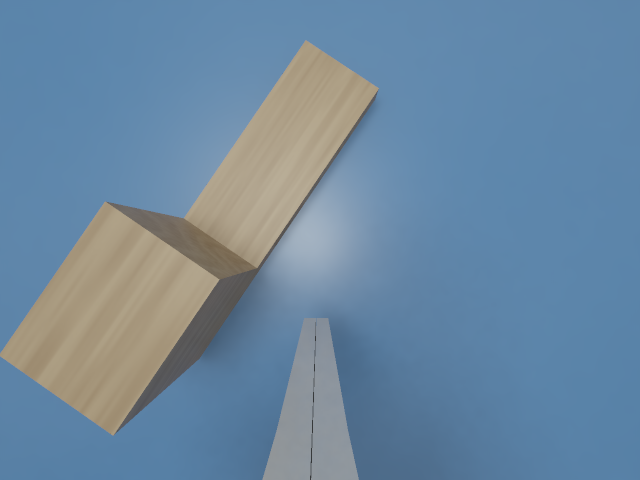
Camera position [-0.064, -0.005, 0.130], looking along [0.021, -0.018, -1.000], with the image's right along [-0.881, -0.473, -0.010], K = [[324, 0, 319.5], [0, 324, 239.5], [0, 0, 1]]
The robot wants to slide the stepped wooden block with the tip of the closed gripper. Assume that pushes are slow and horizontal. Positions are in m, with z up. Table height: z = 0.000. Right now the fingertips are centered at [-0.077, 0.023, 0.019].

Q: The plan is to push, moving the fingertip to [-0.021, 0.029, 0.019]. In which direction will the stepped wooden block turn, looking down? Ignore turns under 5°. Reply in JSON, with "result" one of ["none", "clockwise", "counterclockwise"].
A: {"result": "clockwise"}

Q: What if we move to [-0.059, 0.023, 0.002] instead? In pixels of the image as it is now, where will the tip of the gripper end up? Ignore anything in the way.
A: [278, 304]
